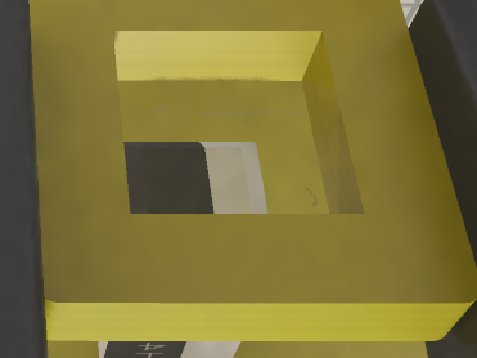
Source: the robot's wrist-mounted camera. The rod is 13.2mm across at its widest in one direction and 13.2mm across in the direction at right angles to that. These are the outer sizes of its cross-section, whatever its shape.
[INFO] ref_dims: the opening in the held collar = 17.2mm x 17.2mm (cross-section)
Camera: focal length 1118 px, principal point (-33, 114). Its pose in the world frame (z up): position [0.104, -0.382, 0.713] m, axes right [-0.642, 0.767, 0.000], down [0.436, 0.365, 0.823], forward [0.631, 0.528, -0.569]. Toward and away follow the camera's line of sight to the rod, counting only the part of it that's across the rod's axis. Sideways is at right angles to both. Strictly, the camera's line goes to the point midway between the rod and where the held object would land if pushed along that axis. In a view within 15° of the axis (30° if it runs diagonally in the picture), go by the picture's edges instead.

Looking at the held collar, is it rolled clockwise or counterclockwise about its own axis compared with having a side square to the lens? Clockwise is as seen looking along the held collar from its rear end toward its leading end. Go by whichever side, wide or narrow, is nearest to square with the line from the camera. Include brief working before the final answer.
Across its leading end, its midline runs from (25, 164) to (404, 164)
Square to the camera, that would run from (37, 104) to (406, 229)
So it's rolled about 23° counterclockwise
Answer: Counterclockwise

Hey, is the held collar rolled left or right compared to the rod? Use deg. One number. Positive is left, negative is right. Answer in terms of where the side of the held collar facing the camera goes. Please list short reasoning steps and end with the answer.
Across its leading end, its midline runs from (25, 164) to (404, 164)
Matched to the rod, that would run from (25, 164) to (404, 164)
So it's rolled about 0°
Answer: 0

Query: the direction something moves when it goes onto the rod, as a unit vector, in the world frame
[0.77, 0.64, 0.00]

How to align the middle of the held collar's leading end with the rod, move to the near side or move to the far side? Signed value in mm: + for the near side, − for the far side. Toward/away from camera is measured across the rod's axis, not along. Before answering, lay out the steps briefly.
Leading end at (215, 164), rod at (197, 191)
Gap along the axis ≈ 7.4 mm
Pushed straight on, it lands at (200, 209)
Its miss has a component of 16.0 px to the near side
Scale that way ≈ 9.52 px/mm
Offset = 16.0 / 9.52 = 1.7 mm
Answer: -1.7

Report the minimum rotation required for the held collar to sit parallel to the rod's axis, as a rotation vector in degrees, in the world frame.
[0, 0, 0]

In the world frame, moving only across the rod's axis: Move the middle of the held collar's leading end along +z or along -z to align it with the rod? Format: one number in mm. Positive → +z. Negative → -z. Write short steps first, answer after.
Move right ≈ -0.7 mm, along [-0.59, 0.71, 0.38]
Move to the far side ≈ 1.7 mm, along [-0.24, 0.29, -0.93]
z: -0.7 × 0.38 + 1.7 × -0.93 = -1.8 mm
Answer: -1.8

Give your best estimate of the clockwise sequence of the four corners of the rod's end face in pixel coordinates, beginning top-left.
(141, 147), (241, 147), (256, 236), (150, 236)

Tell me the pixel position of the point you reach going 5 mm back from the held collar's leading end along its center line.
(227, 130)

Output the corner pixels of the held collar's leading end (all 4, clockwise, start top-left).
(20, 17), (366, 17), (451, 342), (32, 342)

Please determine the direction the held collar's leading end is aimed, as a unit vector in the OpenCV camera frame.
[0.00, 0.57, 0.82]
